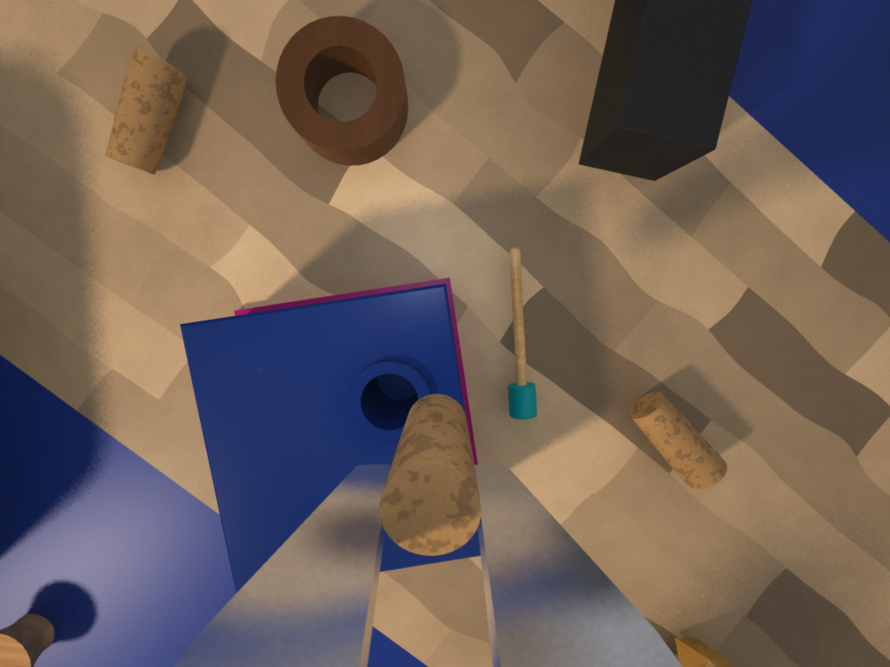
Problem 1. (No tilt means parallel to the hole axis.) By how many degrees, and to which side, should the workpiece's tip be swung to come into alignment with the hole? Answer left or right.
2 degrees, left
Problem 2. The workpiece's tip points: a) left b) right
b
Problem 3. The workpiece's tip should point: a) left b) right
a
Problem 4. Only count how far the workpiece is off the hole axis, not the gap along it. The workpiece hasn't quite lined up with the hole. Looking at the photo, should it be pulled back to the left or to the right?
It should be pulled back to the left.
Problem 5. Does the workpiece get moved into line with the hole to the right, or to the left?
left
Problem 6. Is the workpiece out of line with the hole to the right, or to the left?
right
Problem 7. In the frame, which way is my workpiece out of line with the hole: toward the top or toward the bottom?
bottom
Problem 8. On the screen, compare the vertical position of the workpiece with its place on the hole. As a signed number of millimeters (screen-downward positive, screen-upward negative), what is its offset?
+0.7 mm
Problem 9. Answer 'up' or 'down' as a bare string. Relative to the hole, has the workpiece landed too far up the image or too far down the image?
down
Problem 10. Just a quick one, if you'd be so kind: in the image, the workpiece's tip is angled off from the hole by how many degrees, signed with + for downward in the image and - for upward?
-7°
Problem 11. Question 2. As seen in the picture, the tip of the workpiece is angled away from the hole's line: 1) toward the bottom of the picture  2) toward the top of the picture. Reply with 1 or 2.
2
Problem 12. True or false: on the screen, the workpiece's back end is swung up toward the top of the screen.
False
